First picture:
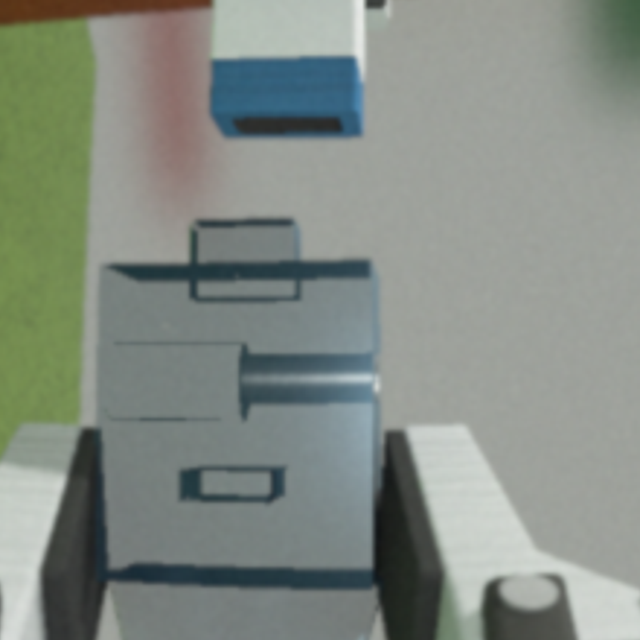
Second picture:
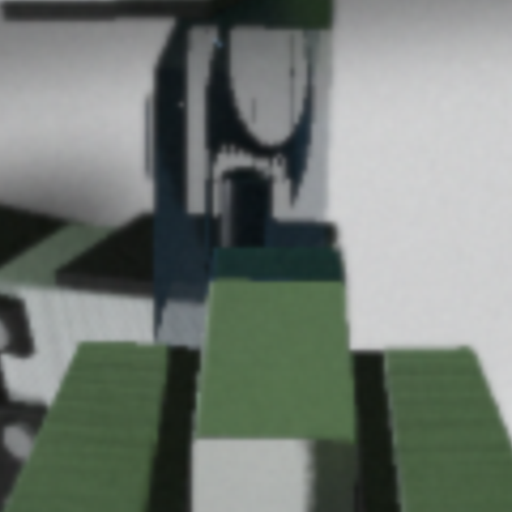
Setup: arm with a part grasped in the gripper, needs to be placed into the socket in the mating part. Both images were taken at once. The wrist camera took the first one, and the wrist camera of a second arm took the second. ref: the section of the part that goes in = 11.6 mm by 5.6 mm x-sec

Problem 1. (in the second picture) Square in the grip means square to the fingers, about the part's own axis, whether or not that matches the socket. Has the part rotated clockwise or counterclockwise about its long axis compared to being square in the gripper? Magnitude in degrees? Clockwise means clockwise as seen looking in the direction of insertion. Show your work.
Across its leading end, its midline runs from [206, 237] to [264, 239]
Square in the fingers, that would run from [206, 241] to [264, 234]
So it's rolled about 10° counterclockwise
=> 10° counterclockwise

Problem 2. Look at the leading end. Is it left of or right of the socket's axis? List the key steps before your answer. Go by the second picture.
Leading end at [235, 238], socket at [276, 338]
Gap along the axis ≈ 12.2 mm
Pushed straight in, it lands at [230, 296]
Its miss has a component of 47.8 px left
Scale that way ≈ 12.05 px/mm
Offset = 47.8 / 12.05 = 4.0 mm
=> left

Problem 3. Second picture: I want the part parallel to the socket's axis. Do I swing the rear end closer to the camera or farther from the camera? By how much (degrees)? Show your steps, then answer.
Leading end at [235, 238]
50 mm back along its center line: [264, 82]
If it were straight, that would be at [248, 72]
The difference has a component of 9.5 px farther from the camera
At about 7.98 px/mm, that's 9.5 / 7.98 = 1.2 mm
Its rear end leans asin(1.2 / 50) = 1° that way, so its leading end points closer to the camera
=> 1° closer

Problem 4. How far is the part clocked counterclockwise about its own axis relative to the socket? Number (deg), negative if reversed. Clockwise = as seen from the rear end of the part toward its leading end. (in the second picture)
1

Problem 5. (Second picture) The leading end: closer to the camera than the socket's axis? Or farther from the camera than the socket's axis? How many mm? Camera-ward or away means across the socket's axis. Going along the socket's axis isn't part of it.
3.7 mm closer

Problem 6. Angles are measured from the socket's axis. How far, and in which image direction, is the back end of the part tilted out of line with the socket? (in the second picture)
2° to the right
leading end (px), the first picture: [245, 222]
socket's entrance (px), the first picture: [288, 125]
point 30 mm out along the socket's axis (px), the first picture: [280, 389]
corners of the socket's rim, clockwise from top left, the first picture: [229, 117], [339, 116], [344, 132], [239, 134]
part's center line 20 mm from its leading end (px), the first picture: [244, 406]
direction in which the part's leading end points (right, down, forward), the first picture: [0.01, -0.97, 0.22]
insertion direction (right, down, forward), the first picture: [0.04, -0.97, 0.26]
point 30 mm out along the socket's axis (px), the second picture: [278, 204]
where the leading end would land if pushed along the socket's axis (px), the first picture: [249, 115]

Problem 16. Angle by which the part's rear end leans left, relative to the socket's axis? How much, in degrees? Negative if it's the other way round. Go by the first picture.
-2

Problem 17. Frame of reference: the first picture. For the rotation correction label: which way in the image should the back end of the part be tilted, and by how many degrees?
Left, 2°
